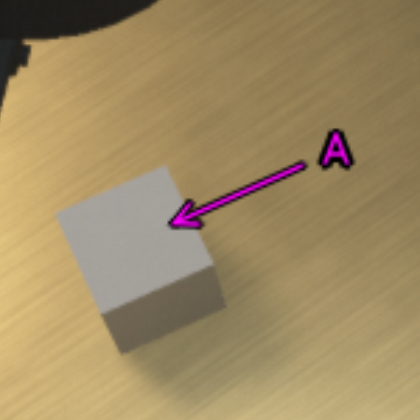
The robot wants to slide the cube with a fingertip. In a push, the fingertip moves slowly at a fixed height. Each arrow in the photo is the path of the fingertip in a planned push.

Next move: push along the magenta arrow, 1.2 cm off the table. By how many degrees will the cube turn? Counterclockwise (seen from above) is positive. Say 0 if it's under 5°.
12
